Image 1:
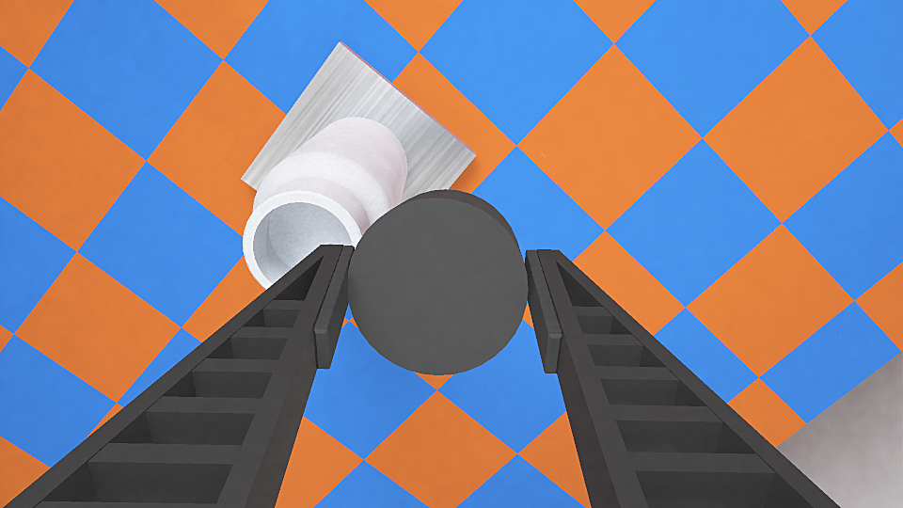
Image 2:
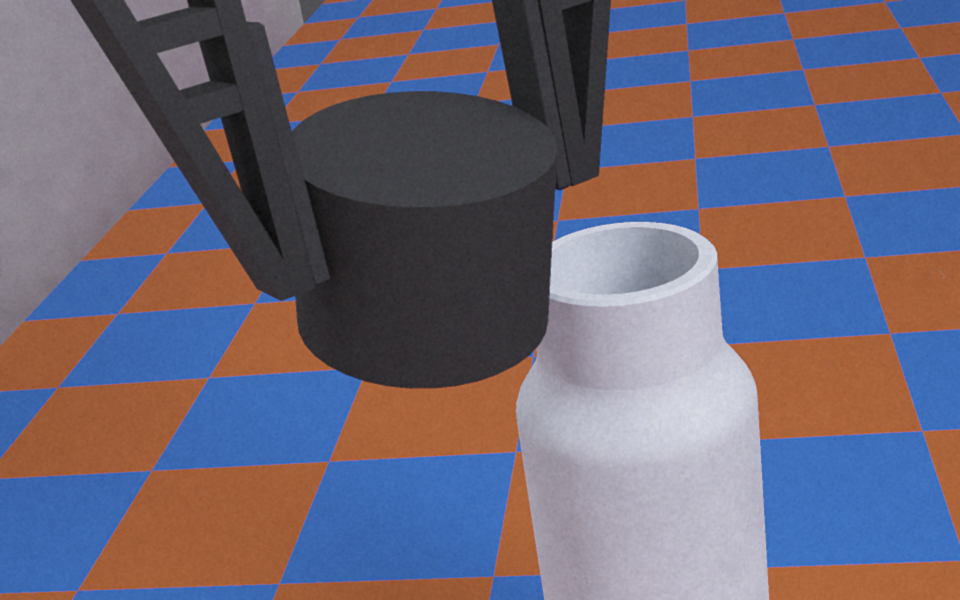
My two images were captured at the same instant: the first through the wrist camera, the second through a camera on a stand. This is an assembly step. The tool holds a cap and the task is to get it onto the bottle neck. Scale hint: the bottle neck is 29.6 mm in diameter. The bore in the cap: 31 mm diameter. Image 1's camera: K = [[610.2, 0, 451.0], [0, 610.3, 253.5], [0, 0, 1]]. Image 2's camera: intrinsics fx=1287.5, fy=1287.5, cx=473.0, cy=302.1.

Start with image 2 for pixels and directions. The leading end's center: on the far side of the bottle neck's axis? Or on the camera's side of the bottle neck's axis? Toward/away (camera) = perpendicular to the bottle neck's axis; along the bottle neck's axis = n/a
Camera's side
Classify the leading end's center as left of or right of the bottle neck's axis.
Left
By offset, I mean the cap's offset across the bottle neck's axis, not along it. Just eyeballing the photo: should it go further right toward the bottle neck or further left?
It should go further right.
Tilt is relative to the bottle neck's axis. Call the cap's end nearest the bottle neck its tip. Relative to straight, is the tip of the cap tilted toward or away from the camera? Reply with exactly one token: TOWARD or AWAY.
AWAY
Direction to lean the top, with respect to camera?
Away from the camera.
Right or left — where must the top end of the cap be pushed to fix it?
It must be pushed to the left.
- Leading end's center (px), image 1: (446, 263)
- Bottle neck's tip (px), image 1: (303, 250)
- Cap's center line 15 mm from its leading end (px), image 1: (441, 276)
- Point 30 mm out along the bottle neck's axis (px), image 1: (269, 301)
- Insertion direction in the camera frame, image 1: [-0.01, -0.34, 0.94]
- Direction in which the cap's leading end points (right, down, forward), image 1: [0.06, -0.17, 0.98]
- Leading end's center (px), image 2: (423, 316)
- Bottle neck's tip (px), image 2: (620, 259)
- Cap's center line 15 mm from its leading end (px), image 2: (422, 224)
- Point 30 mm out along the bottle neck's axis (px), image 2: (600, 72)
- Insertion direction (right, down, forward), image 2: [0.15, 0.89, 0.43]
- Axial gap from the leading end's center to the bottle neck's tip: 3.5 mm
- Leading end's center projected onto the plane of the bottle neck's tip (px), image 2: (427, 338)
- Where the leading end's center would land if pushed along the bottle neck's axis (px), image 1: (446, 258)
